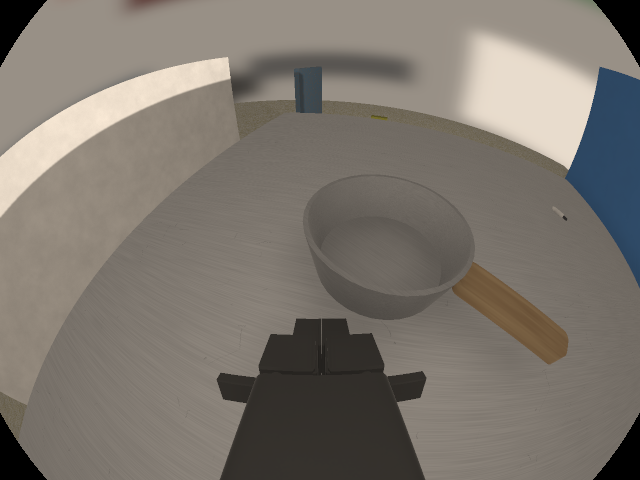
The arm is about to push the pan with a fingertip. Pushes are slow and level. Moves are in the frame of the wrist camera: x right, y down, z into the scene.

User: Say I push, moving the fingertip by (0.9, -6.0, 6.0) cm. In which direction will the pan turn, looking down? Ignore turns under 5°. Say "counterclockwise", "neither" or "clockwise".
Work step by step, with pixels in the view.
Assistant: The push goes from (321, 333) to (331, 235).
In the view, it goes mostly up.
The center of mass is at (393, 251). Projected to the push's height, it's at (392, 255).
The push's line passes left of the center of mass.
Pushing up, left of the center of mass, turns it clockwise.
Answer: clockwise

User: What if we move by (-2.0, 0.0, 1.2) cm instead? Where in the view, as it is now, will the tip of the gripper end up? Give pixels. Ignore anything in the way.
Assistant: (290, 325)
